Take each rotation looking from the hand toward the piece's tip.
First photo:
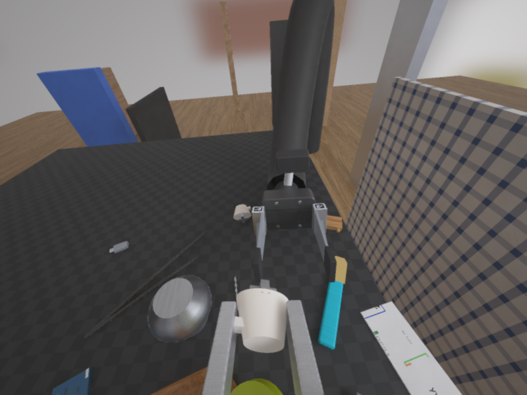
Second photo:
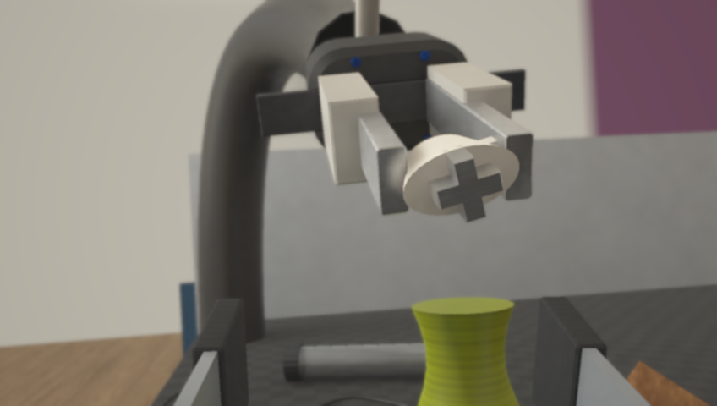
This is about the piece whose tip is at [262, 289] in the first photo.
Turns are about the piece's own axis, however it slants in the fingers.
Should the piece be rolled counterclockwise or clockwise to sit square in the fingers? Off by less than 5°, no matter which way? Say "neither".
counterclockwise

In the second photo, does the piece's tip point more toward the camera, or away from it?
toward

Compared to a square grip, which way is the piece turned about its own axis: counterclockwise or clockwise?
clockwise

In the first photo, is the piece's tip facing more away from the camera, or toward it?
away
